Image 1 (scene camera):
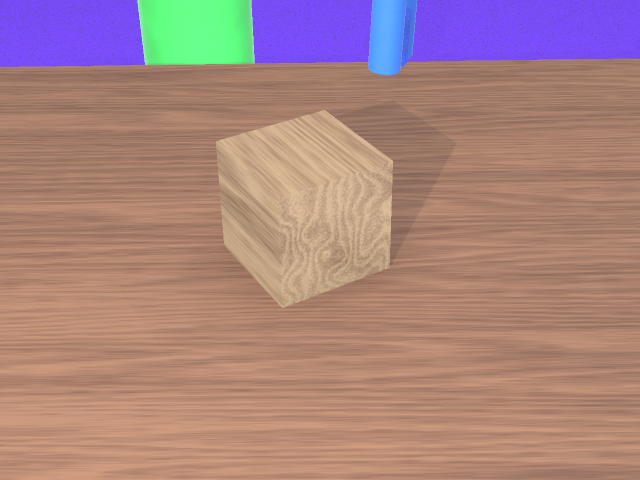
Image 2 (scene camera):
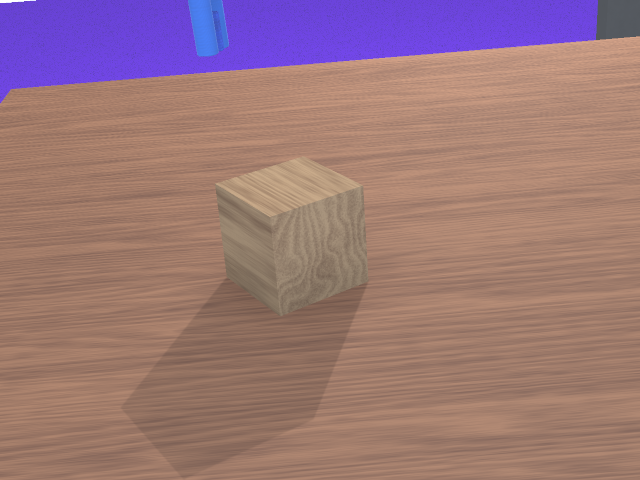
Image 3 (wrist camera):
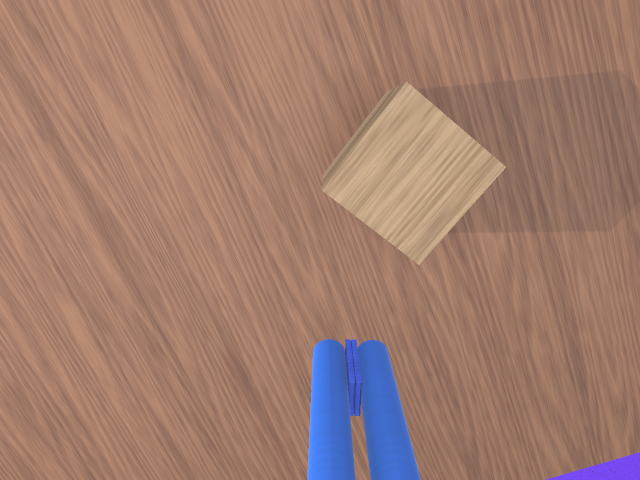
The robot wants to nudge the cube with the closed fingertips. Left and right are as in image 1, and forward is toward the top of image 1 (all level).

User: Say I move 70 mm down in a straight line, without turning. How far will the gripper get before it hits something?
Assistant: All the way
